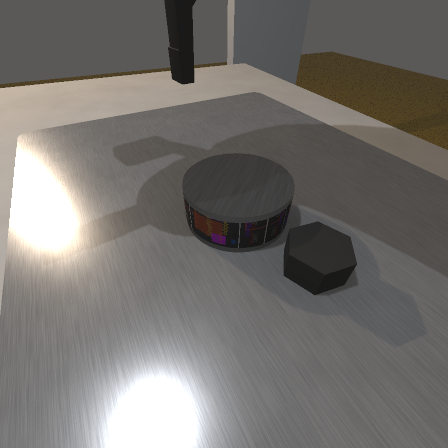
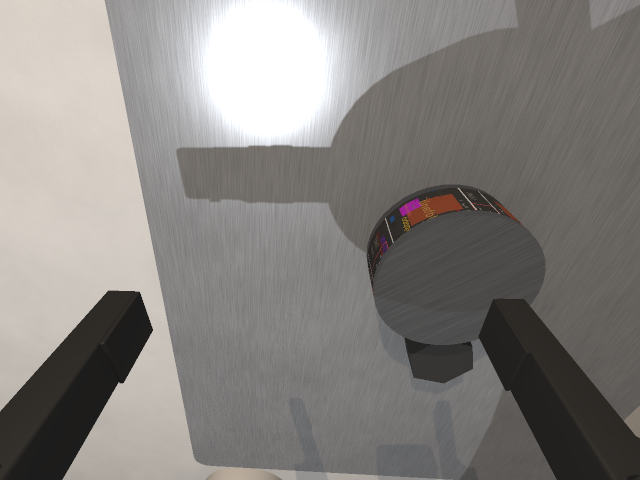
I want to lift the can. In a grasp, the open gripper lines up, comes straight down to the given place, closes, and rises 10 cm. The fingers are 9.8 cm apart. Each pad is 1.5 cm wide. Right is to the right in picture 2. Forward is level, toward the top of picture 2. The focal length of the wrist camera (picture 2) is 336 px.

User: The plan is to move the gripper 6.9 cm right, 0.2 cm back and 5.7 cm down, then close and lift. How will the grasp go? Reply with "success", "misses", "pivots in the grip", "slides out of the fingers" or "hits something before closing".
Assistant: misses
